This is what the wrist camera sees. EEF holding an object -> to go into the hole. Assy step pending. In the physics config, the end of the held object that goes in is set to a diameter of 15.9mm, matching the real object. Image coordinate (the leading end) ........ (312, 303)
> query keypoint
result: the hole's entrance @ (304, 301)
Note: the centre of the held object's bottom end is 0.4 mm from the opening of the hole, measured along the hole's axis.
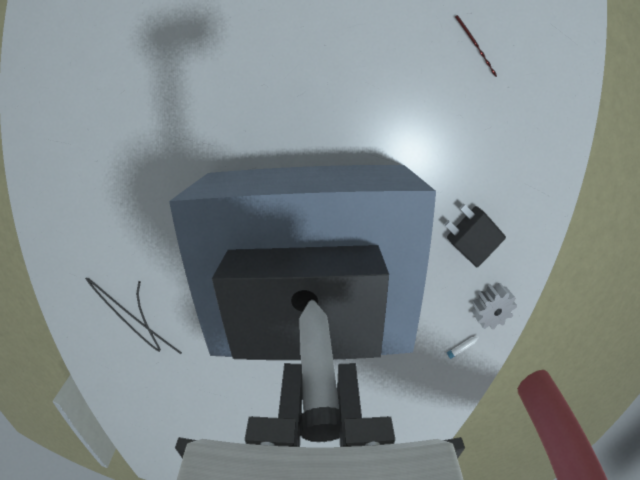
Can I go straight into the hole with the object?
No. Swing the object's back end 5° left and 6° to the near side, pivoting on its leading end. Shift the object 4.5 mm left and 0.7 mm to the near side. Then guide it straight in.

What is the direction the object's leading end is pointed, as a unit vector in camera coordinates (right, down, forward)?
[-0.07, -0.51, 0.86]

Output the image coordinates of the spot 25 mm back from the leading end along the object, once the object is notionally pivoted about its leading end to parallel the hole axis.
(311, 330)

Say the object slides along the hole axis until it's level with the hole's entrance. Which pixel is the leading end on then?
(312, 302)

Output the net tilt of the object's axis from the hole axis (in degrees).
7
